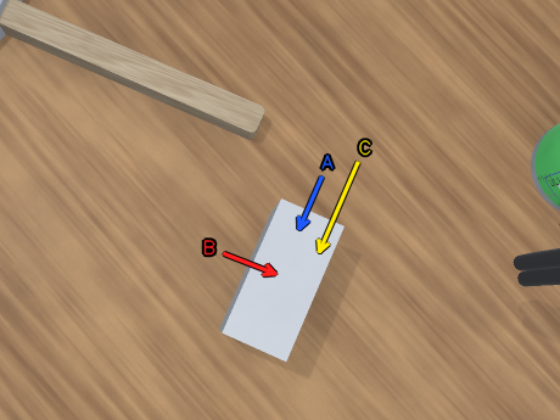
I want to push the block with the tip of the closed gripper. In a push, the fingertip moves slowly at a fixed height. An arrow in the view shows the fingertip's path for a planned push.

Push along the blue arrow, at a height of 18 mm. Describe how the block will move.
It slides along with almost no turn.
